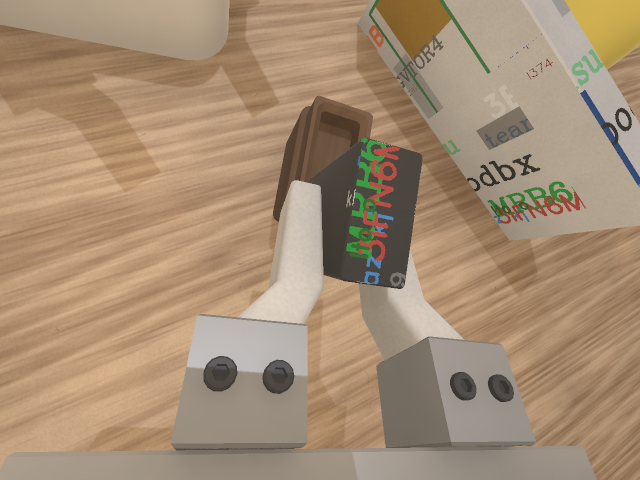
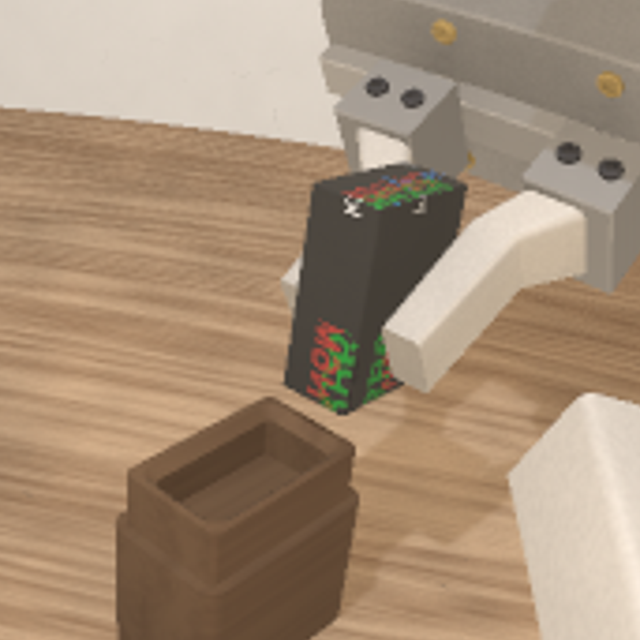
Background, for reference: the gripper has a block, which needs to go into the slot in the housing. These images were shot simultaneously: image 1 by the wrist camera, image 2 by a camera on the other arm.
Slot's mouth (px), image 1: (337, 152)
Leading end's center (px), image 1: (324, 225)
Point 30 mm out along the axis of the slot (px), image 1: (382, 103)
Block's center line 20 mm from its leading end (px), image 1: (351, 220)
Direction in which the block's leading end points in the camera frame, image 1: [-0.29, 0.01, 0.96]
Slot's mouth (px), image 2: (244, 459)
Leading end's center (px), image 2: (358, 378)
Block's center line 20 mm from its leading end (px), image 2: (378, 270)
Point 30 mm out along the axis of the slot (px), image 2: (258, 292)
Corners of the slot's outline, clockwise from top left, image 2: (152, 473), (270, 409), (332, 446), (215, 516)
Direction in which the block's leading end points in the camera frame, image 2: [-0.10, 0.82, 0.57]
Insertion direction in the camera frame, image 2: [-0.05, 0.78, 0.63]
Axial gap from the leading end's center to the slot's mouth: 5.6 mm
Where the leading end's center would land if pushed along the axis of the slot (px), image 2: (354, 405)
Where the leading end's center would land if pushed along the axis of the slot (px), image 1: (319, 228)

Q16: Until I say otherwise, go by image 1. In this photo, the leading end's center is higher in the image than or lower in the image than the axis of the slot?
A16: Lower

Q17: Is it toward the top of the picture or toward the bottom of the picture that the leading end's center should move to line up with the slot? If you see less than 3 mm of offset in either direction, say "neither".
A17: Up

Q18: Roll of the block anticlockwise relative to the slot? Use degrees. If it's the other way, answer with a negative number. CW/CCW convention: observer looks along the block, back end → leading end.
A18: 2

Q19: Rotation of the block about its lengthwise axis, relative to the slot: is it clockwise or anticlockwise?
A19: Anticlockwise

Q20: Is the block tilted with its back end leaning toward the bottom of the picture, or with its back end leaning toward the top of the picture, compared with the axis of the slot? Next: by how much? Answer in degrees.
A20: 5 degrees down

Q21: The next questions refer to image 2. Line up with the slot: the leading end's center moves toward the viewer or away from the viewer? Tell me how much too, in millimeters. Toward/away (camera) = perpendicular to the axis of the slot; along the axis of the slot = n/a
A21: 19.0 mm toward

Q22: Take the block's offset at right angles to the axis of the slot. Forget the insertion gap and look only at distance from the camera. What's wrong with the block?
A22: Too far from the camera.
